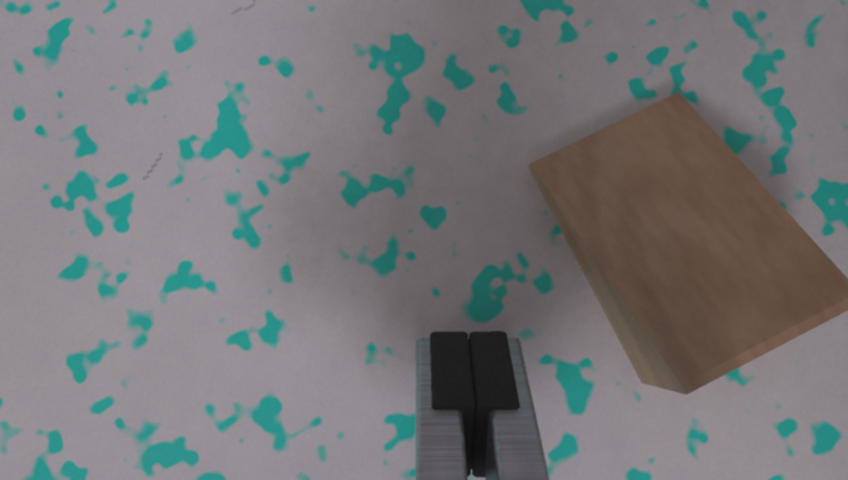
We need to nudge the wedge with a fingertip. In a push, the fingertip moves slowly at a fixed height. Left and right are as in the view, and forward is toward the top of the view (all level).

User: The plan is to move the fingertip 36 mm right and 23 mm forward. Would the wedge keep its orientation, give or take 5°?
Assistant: No.

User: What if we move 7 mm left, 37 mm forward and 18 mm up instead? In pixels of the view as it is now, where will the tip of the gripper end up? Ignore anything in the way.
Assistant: (432, 172)

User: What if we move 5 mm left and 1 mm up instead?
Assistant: (443, 367)
